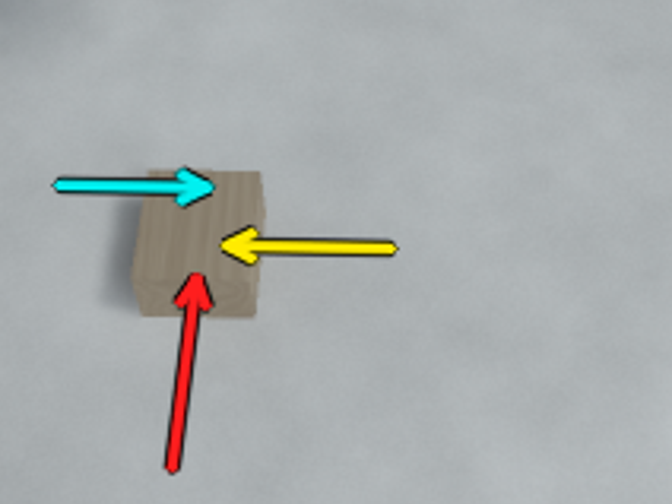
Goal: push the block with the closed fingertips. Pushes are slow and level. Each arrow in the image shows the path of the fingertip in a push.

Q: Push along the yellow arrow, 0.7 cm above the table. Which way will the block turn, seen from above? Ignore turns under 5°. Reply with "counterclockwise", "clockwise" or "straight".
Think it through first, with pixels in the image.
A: The push goes from [391, 248] to [227, 245].
In the image, it goes mostly left.
The center of mass is at [201, 243].
The push's line passes through the center of mass.
Pushing left, through the center of mass, slides it with almost no turn.
Answer: straight
